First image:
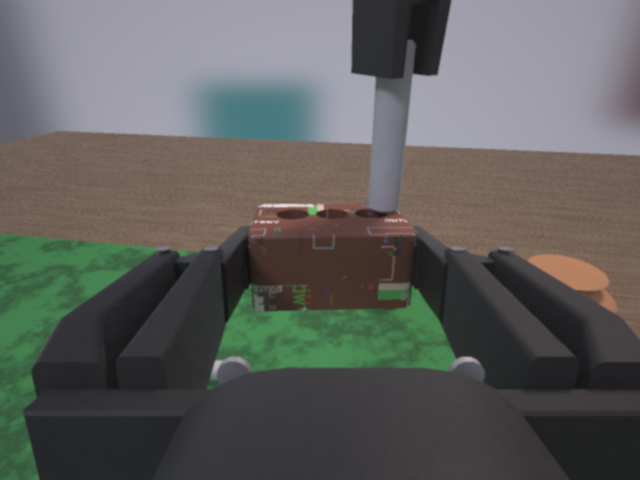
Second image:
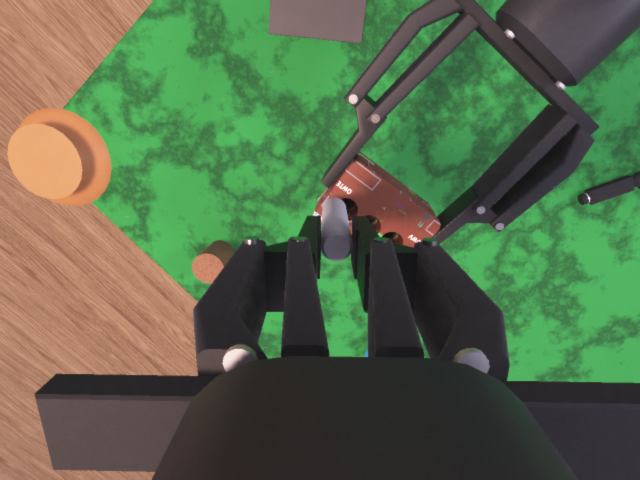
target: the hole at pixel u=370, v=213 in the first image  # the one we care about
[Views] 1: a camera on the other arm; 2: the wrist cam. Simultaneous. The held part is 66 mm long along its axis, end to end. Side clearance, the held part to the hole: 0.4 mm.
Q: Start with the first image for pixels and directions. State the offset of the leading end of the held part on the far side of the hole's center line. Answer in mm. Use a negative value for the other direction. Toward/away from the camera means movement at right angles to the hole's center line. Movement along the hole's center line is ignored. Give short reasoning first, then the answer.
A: The first image: tip at (383, 208), hole at (370, 213)
The second image: tip at (334, 208), hole at (345, 209)
Let g be the gap along the axis, d the offset away from the first image's camera, and s the offset to the right in the first image
s ≈ 5.3 mm
In the first image it looks 2.4 mm out along the axis: 0.96 g + 0.29 d = 2.4
In the second image it looks -6.7 mm across the axis (right is positive): -0.69 d - 0.73 s = -6.7
Solving: g = 1.3 mm, d = 4.1 mm
Answer: 4.1
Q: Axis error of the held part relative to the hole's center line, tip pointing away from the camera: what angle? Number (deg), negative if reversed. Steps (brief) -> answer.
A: If it were straight, the held part would be seen about 74° from end-on
It's seen about 67° from end-on
Its back end leans 74 - 67 = 7° towards the camera, so its tip points away from the camera
Answer: 7
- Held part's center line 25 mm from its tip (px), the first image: (387, 152)
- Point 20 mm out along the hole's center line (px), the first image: (373, 167)
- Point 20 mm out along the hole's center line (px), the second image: (344, 222)
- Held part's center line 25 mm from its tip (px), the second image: (334, 220)
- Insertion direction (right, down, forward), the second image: [0.09, -0.40, 0.91]
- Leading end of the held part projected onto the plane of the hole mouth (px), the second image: (334, 207)
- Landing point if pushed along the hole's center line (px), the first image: (383, 211)
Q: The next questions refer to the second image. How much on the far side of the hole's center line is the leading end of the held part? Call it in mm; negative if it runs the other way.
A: -0.4
